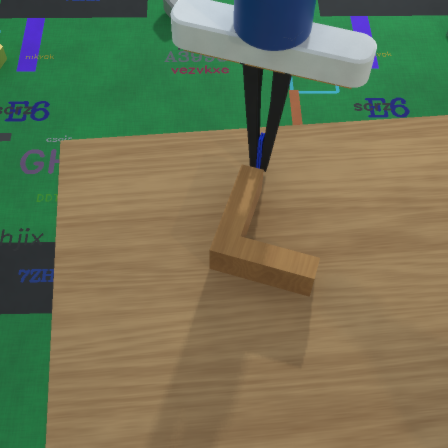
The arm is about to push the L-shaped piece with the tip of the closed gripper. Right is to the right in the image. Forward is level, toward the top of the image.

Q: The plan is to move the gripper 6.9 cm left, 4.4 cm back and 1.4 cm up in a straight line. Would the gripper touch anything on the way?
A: Yes
